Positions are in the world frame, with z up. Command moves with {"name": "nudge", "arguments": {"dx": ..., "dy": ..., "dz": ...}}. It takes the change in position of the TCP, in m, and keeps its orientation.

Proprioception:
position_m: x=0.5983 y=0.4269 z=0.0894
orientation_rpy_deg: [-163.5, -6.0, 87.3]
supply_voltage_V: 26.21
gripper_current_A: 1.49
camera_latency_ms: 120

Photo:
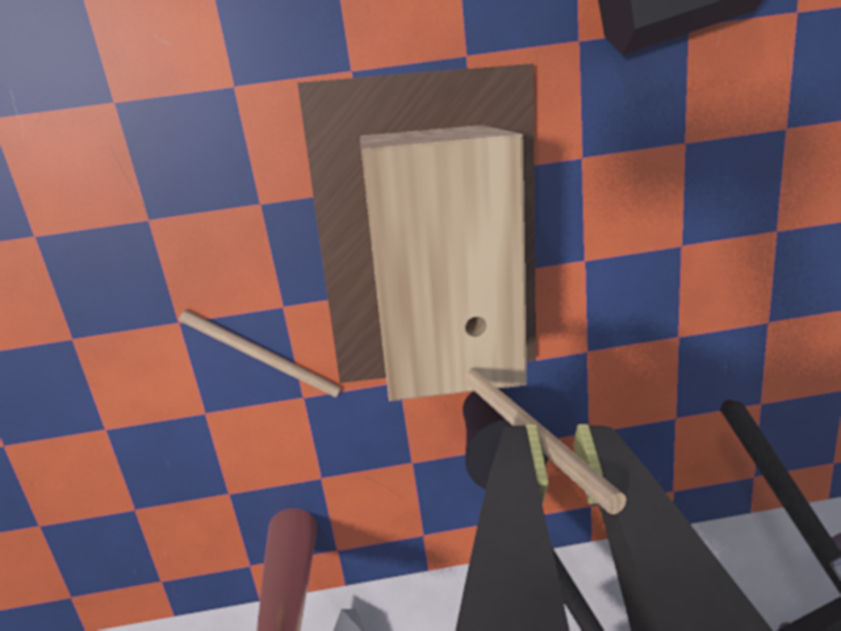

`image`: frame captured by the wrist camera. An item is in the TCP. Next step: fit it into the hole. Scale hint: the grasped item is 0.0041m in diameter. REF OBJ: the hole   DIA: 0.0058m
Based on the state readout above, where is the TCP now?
x=0.5983 y=0.4269 z=0.0894
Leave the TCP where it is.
{"name": "nudge", "arguments": {"dx": 0.0000, "dy": 0.0000, "dz": 0.0000}}
